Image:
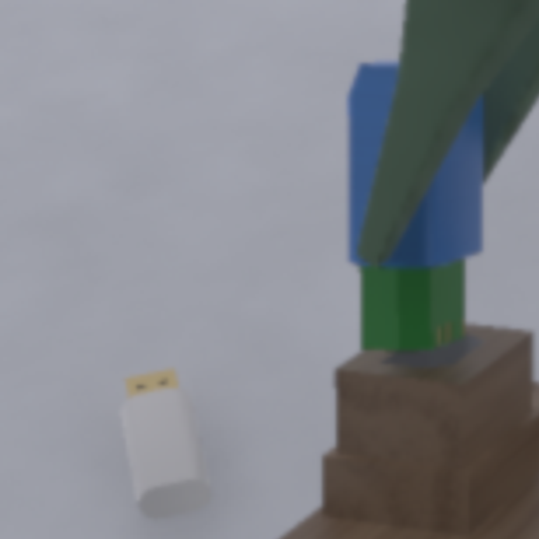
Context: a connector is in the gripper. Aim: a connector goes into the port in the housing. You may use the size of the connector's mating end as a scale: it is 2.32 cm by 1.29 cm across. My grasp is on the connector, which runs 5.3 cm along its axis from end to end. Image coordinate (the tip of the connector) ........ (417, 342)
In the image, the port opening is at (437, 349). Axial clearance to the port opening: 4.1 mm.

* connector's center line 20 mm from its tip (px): (416, 238)
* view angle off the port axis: 72°
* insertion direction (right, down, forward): [-0.04, 0.97, 0.25]
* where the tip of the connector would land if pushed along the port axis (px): (417, 363)
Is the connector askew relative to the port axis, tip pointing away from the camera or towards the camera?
towards
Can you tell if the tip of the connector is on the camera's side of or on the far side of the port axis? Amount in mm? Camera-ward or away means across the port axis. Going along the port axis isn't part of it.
Unclear from this view: somewhere between 11 mm to the camera's side and 1 mm to the camera's side. A closer look or another angle would help.
